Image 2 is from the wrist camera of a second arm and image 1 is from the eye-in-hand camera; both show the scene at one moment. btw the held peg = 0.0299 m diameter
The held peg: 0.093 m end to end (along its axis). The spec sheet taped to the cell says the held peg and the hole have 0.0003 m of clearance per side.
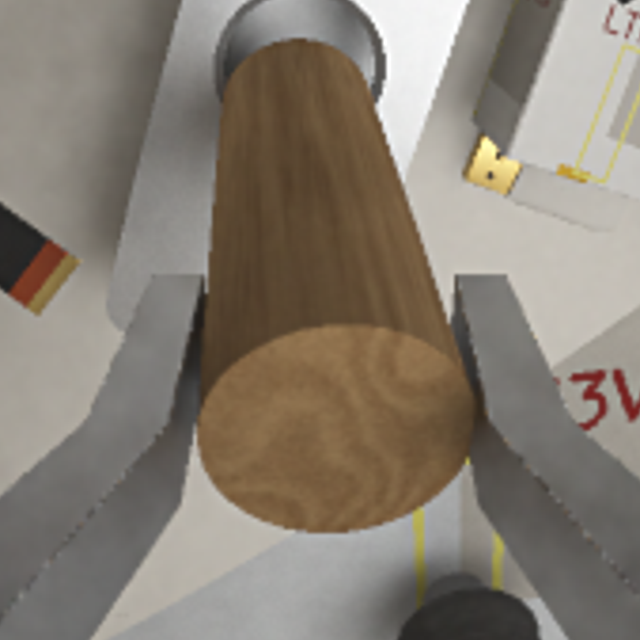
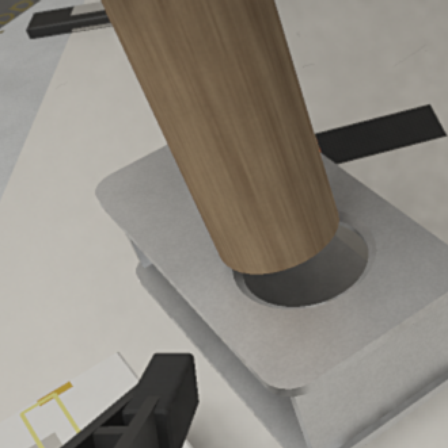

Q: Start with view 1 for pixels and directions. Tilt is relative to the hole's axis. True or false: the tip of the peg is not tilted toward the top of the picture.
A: False

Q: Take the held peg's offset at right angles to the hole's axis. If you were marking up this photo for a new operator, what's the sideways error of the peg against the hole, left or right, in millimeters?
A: Left, 0.9 mm

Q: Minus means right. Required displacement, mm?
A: -0.9 mm

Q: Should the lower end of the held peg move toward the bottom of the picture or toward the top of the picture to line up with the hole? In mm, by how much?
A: Up, 7.6 mm

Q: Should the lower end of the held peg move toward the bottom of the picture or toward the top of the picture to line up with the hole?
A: Up
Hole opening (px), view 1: (300, 69)
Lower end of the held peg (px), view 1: (297, 111)
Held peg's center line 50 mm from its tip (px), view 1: (313, 238)
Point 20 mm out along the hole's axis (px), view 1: (306, 93)
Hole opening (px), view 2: (303, 256)
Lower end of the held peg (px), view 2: (278, 232)
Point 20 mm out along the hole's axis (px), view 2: (285, 186)
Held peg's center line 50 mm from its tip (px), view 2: (196, 17)
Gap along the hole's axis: 3.7 mm
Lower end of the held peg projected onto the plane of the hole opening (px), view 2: (281, 244)
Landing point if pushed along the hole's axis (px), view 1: (296, 106)

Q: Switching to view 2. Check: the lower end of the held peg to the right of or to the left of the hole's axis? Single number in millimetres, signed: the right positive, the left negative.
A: -4.3

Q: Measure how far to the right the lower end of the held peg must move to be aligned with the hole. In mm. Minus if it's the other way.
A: 4.3

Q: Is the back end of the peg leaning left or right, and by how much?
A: Left, 4°
